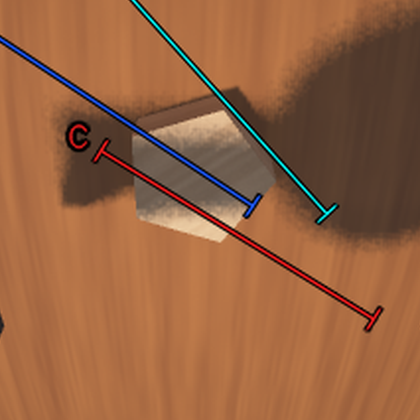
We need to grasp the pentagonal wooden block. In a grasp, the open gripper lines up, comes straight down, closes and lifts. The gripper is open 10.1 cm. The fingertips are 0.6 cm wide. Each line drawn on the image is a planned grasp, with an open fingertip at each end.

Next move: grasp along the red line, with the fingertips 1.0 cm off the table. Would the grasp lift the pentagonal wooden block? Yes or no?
No
